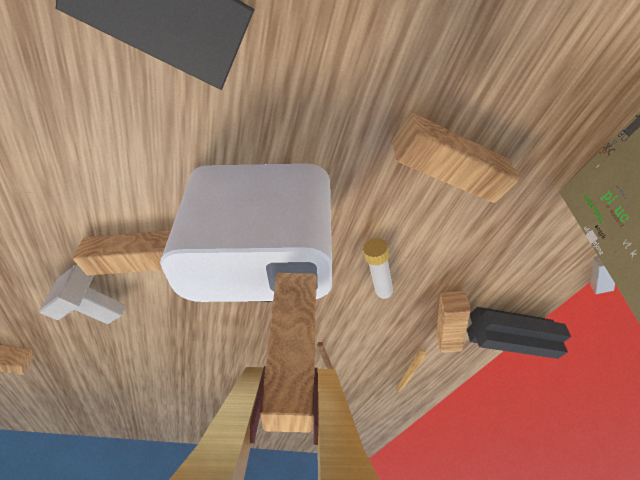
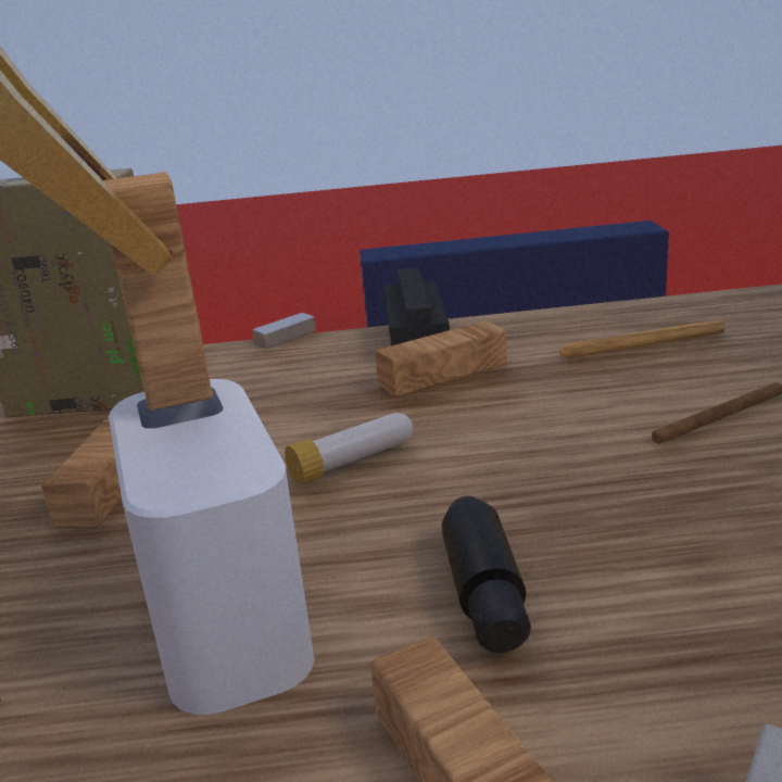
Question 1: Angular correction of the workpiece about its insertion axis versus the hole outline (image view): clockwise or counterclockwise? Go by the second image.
counterclockwise
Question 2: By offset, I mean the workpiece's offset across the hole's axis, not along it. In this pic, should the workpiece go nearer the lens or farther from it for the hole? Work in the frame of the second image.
Nearer
